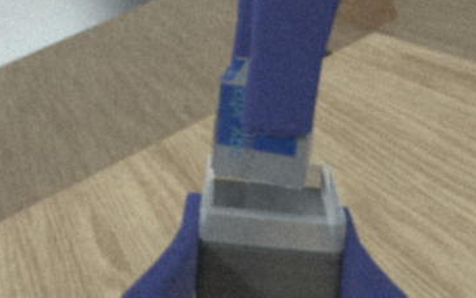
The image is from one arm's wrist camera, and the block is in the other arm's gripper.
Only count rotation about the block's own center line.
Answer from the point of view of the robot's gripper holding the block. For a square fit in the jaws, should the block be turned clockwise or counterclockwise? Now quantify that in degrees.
Counterclockwise, 17.4 degrees
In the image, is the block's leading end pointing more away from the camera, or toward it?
Away
